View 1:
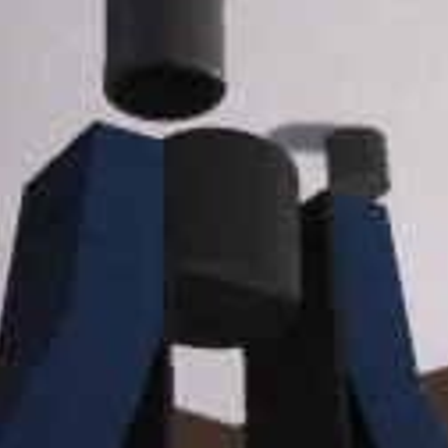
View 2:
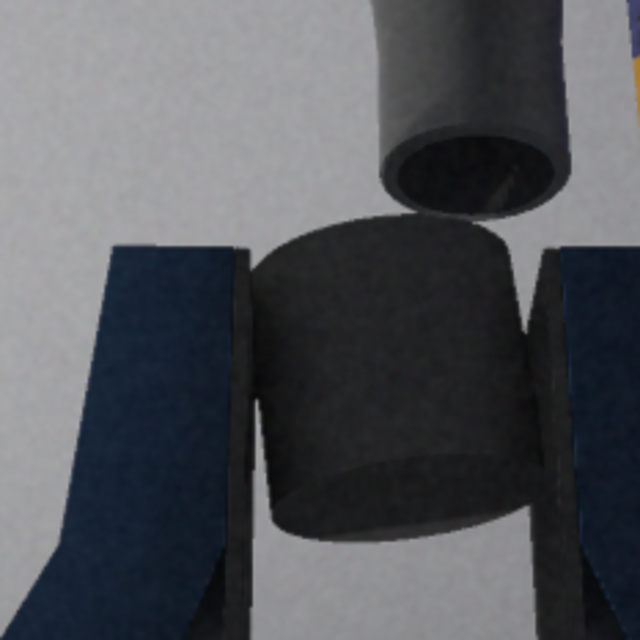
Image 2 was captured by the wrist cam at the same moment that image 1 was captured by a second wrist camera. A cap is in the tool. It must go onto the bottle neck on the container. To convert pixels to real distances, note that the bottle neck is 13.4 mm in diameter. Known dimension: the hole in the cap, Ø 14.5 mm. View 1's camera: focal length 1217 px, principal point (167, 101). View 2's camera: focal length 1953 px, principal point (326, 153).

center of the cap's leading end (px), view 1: (216, 175)
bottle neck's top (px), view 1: (164, 92)
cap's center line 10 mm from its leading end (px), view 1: (212, 254)
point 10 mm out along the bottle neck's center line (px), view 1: (164, 173)
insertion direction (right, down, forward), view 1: [0.00, -0.85, 0.52]
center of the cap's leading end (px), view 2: (377, 270)
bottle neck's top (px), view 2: (475, 176)
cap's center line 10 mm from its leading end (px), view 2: (397, 409)
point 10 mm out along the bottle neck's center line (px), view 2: (481, 304)
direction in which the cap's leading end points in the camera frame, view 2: [-0.12, -0.88, 0.45]
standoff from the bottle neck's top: 0.008 m
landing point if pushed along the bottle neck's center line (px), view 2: (375, 170)
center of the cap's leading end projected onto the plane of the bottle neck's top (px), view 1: (214, 112)
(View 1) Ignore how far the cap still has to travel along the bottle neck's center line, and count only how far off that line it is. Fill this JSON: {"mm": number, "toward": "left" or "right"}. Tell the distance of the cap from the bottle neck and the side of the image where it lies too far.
{"mm": 5, "toward": "right"}
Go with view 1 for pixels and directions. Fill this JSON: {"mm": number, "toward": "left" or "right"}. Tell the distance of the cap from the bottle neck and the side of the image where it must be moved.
{"mm": 5, "toward": "left"}
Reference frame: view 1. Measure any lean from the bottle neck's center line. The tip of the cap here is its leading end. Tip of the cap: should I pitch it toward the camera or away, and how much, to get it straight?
Toward, 7.2°
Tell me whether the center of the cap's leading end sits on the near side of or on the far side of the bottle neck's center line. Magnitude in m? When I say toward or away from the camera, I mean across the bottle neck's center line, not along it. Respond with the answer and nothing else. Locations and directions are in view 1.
0.004 m to the far side
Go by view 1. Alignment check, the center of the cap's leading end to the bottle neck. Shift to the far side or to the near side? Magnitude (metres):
0.004 m to the near side
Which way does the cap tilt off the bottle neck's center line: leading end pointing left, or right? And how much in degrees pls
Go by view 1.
3.6 deg right
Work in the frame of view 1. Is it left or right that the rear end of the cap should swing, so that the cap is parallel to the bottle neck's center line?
right
